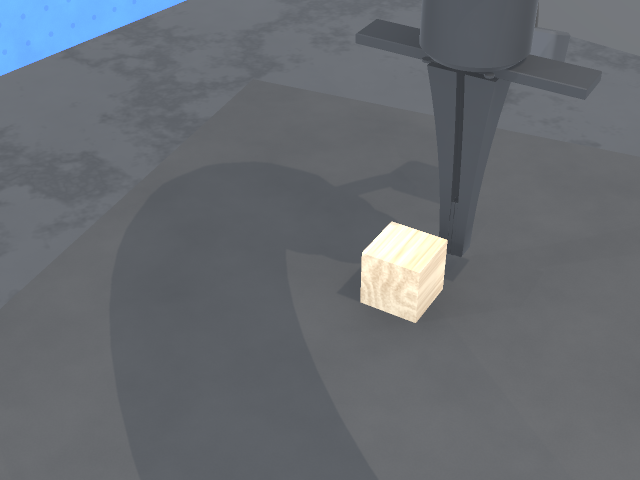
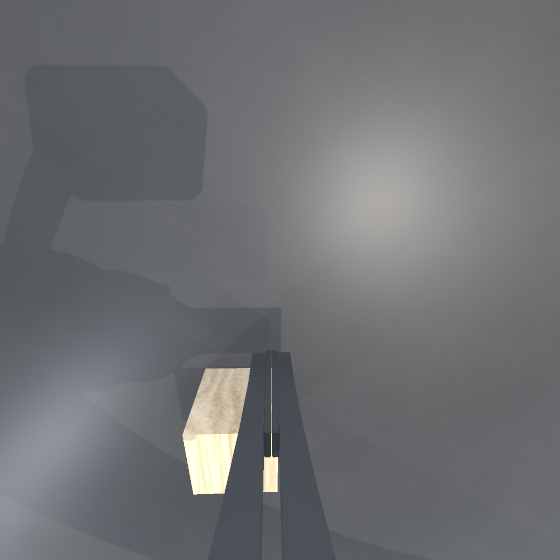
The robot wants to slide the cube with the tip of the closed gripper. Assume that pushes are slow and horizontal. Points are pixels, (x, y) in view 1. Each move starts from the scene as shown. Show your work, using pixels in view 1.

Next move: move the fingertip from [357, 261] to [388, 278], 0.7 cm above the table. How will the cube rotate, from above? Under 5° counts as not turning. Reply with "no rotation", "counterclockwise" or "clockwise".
Center of mass: [403, 271]
The line of the push goes through the center of mass.
That leaves almost no lever to turn it.
Answer: no rotation

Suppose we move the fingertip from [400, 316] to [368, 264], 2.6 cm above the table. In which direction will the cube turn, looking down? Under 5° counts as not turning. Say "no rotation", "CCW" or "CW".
Center of mass: [403, 271]
Looking along the push, its line passes 2.1 cm left of the center of mass.
Pushing on the left turns it clockwise.
Answer: CW

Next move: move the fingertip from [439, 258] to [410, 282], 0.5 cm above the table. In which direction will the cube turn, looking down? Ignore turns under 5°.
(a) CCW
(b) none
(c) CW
Center of mass: [403, 271]
The line of the push goes through the center of mass.
That leaves almost no lever to turn it.
Answer: b

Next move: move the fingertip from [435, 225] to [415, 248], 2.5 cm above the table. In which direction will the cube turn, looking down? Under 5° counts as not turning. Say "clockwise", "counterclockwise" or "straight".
Center of mass: [403, 271]
The line of the push goes through the center of mass.
That leaves almost no lever to turn it.
Answer: straight

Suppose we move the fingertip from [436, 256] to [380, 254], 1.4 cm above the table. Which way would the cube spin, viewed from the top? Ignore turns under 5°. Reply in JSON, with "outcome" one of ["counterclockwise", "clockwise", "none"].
Center of mass: [403, 271]
Looking along the push, its line passes 2.1 cm right of the center of mass.
Pushing on the right turns it counterclockwise.
Answer: {"outcome": "counterclockwise"}
